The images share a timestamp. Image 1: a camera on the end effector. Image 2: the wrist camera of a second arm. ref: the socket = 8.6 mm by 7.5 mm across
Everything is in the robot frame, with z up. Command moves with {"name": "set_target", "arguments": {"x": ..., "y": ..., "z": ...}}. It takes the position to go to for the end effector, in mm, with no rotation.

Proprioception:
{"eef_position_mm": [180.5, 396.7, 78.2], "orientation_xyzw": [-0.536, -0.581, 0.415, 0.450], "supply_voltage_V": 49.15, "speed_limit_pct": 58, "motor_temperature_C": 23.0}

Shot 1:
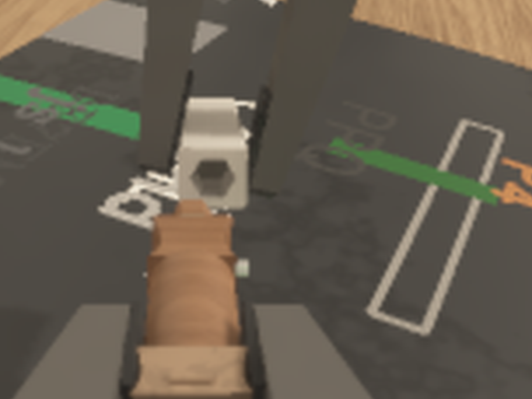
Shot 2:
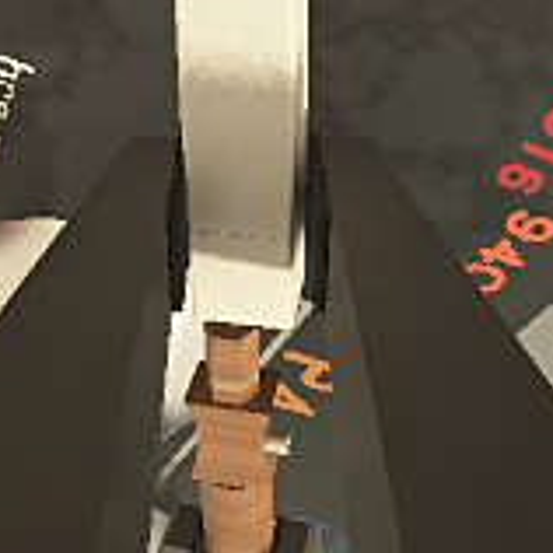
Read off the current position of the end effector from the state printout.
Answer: [180.5, 396.7, 78.2]
